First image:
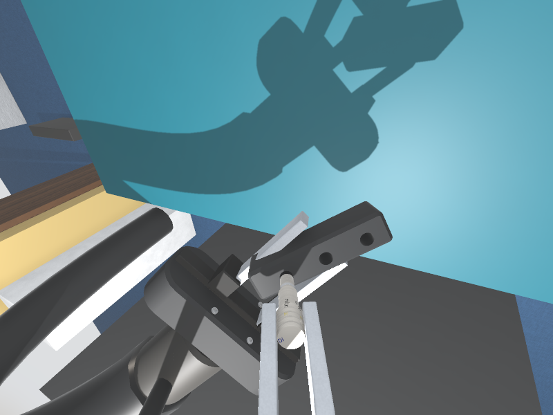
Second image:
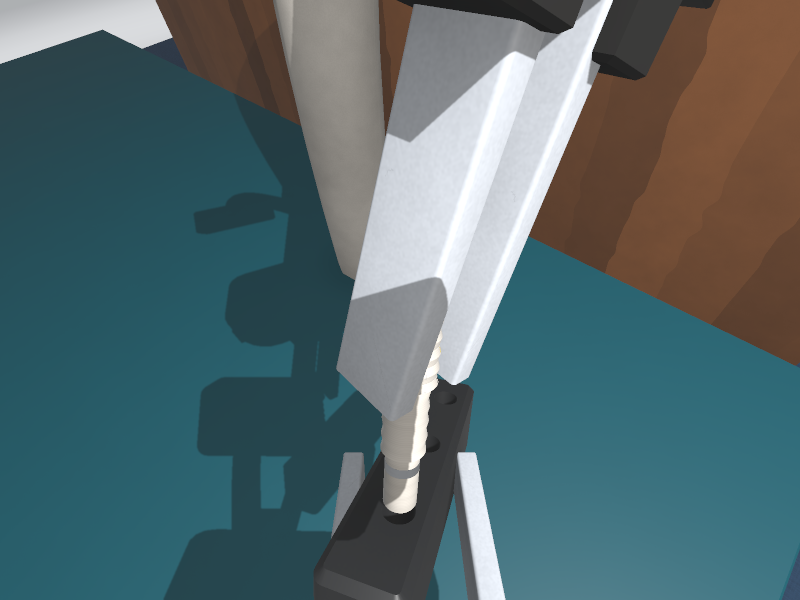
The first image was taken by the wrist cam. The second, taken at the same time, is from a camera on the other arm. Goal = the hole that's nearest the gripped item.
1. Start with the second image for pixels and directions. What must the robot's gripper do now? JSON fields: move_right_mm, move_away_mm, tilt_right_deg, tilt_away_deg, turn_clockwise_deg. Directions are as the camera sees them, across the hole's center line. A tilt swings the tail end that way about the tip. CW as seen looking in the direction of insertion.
{"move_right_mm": 0.0, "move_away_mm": 0.0, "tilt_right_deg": 0, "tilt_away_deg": 0, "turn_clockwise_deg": 0}
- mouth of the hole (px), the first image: [286, 277]
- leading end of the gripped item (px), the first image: [286, 279]
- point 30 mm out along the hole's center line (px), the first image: [288, 305]
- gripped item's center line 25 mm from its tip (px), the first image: [288, 303]
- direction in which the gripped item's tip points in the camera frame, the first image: [0.00, -0.26, 0.96]
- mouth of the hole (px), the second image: [398, 510]
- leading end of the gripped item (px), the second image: [399, 500]
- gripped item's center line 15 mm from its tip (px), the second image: [402, 450]
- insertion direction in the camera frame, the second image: [-0.05, 0.94, 0.33]
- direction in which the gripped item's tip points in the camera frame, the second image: [-0.05, 0.94, 0.33]
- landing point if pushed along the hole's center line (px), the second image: [398, 509]
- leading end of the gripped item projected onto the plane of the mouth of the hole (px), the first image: [286, 277]

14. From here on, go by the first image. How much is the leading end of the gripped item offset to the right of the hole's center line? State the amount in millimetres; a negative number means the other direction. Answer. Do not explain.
0.0

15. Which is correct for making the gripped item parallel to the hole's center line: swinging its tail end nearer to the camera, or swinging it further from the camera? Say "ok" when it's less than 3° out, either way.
ok
